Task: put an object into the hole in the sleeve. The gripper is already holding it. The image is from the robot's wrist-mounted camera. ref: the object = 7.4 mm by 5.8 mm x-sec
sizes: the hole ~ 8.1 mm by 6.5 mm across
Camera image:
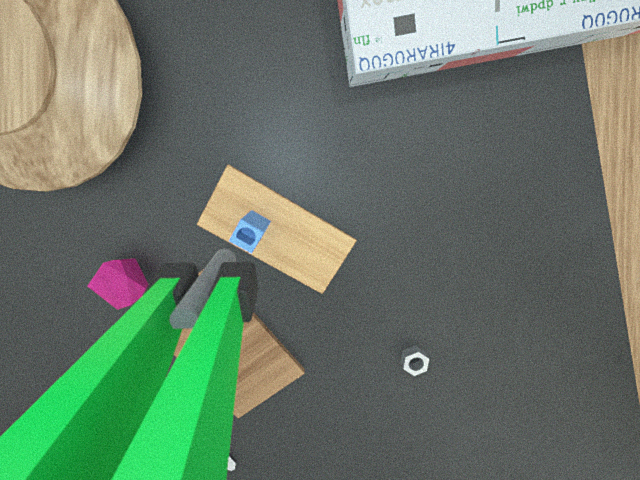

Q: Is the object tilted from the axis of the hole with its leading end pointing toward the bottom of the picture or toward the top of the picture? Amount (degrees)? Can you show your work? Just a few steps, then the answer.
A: Leading end at [225, 258]
30 mm back along its center line: [195, 304]
If it were straight, that would be at [195, 291]
The difference has a component of 12.8 px toward the bottom of the picture
At about 3.42 px/mm, that's 12.8 / 3.42 = 3.7 mm
Its back end leans asin(3.7 / 30) = 7° that way, so its leading end points toward the top of the picture
Answer: Up, 7°
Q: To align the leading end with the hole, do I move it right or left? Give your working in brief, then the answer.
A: Leading end at [225, 258], hole at [245, 236]
Gap along the axis ≈ 20.3 mm
Pushed straight in, it lands at [238, 243]
Its miss has a component of 8.0 px left
Scale that way ≈ 2.4 px/mm
Offset = 8.0 / 2.4 = 3.3 mm
Answer: Right
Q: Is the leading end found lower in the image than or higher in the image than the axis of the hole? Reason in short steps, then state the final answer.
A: Leading end at [225, 258], hole at [245, 236]
Gap along the axis ≈ 20.3 mm
Pushed straight in, it lands at [238, 243]
Its miss has a component of 6.8 px toward the bottom of the picture
Scale that way ≈ 2.32 px/mm
Offset = 6.8 / 2.32 = 2.9 mm
Answer: Lower
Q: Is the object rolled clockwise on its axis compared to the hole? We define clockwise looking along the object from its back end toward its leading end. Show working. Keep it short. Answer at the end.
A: Across its leading end, its midline runs from [215, 258] to [235, 258]
Matched to the hole, that would run from [215, 253] to [234, 263]
So it's rolled about 32° counterclockwise
Answer: No
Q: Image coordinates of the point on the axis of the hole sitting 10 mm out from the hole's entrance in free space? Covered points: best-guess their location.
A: [240, 242]
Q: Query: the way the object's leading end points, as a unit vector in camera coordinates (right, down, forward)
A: [0.00, -0.37, 0.93]
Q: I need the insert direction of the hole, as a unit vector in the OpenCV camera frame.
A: [-0.01, -0.25, 0.97]
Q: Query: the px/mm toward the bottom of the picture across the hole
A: 2.3
